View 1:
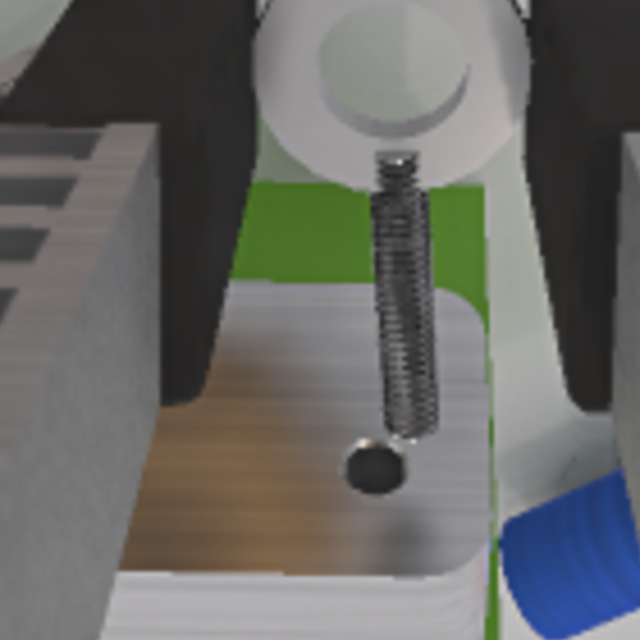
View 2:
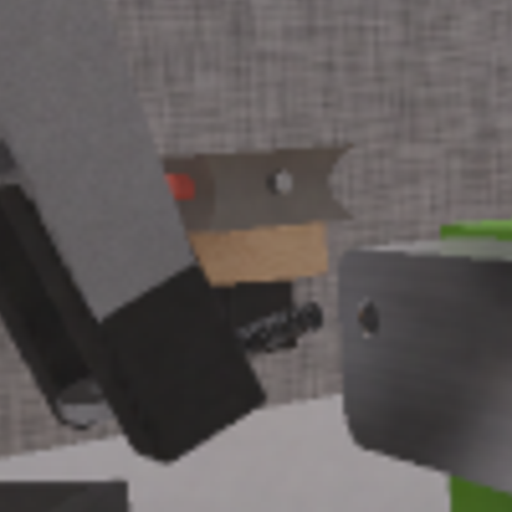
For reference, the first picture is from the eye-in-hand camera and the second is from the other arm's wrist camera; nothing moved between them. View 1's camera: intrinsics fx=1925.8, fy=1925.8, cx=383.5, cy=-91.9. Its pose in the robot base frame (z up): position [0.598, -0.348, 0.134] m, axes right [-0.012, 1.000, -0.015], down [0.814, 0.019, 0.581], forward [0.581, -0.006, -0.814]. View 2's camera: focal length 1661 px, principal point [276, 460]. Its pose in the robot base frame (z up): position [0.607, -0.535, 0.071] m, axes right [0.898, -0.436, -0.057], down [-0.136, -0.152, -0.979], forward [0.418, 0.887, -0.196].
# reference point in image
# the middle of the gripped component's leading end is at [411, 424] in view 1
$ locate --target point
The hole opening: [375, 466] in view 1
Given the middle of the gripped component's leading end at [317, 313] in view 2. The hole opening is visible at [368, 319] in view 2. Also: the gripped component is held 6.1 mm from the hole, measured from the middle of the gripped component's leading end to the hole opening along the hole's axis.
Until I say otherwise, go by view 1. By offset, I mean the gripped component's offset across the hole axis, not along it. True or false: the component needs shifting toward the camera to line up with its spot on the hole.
False
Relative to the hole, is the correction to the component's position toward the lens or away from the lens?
Away from the lens
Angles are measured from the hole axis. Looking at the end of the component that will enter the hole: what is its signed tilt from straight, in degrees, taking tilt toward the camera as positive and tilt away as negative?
13°
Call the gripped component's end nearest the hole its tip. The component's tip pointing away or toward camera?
toward
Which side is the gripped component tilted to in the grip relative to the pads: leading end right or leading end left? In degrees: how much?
4 degrees right
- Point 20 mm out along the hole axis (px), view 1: [378, 267]
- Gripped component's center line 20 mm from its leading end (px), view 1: [397, 169]
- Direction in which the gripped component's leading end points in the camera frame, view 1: [0.05, 0.92, 0.38]
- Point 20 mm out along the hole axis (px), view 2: [226, 335]
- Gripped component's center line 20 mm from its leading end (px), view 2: [183, 366]
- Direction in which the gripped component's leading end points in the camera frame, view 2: [0.83, -0.36, 0.42]
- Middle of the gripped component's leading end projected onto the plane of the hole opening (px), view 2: [359, 308]
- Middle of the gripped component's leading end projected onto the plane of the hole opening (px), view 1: [409, 481]
